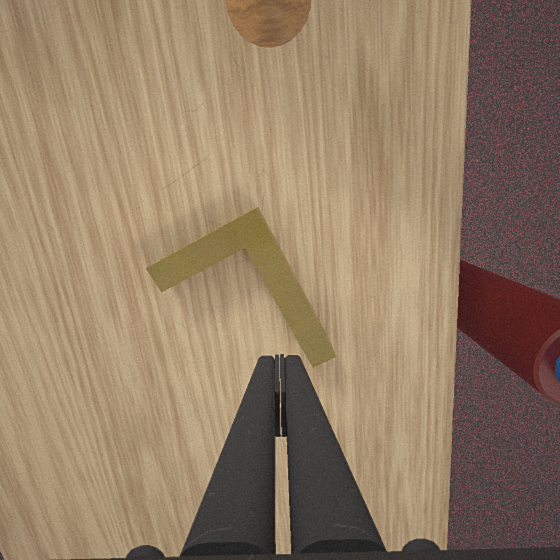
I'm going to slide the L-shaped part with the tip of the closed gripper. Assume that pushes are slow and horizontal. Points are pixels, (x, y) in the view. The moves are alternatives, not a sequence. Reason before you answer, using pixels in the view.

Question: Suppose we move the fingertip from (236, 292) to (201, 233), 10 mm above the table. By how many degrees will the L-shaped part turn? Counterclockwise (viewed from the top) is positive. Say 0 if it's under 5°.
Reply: Center of mass: (255, 277)
Looking along the push, its line passes 21 mm left of the center of mass.
Pushing on the left turns it clockwise.
Answer: -12

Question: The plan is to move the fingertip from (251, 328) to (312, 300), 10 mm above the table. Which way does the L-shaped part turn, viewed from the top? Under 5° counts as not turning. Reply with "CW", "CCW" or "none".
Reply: Center of mass: (255, 277)
Looking along the push, its line passes 41 mm right of the center of mass.
Pushing on the right turns it counterclockwise.
Answer: CCW

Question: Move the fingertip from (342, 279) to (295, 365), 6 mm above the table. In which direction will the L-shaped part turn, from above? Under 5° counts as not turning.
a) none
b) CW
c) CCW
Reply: Center of mass: (255, 277)
Looking along the push, its line passes 70 mm left of the center of mass.
Pushing on the left turns it clockwise.
Answer: b
